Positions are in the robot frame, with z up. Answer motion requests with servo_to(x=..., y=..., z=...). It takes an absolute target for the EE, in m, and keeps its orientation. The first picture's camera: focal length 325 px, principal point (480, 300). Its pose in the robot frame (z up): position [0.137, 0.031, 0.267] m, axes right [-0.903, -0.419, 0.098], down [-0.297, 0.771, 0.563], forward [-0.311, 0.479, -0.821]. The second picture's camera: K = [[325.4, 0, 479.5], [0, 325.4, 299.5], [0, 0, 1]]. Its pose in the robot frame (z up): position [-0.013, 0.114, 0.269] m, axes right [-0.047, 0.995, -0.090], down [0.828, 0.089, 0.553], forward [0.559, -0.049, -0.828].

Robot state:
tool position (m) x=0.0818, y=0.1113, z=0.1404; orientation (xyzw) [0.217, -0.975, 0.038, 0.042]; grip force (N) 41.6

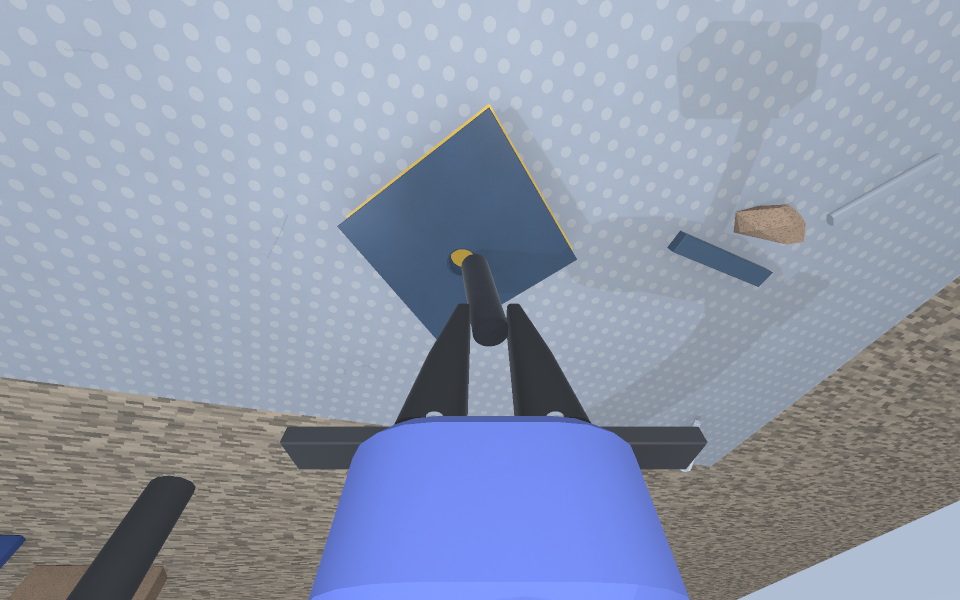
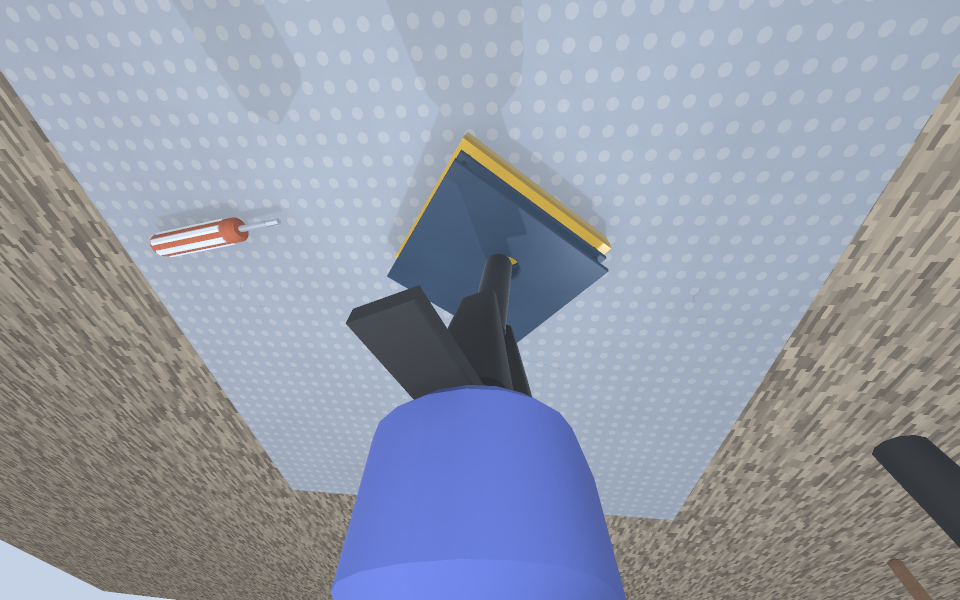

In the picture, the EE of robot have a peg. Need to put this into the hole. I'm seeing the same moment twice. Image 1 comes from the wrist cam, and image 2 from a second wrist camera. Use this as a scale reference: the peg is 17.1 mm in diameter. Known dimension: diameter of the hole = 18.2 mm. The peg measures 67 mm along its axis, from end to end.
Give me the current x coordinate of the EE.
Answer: 0.0818 m
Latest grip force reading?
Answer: 41.6 N
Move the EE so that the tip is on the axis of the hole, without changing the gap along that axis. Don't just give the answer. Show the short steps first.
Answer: Now at x=0.0818, y=0.1113, z=0.1404
Move by x=0.0071, y=0.0040, z=-0.0007
x: 0.0818 + 0.0071 = 0.0889
y: 0.1113 + 0.0040 = 0.1153
z: 0.1404 - 0.0007 = 0.1397
Final answer: servo_to(x=0.0889, y=0.1153, z=0.1397)
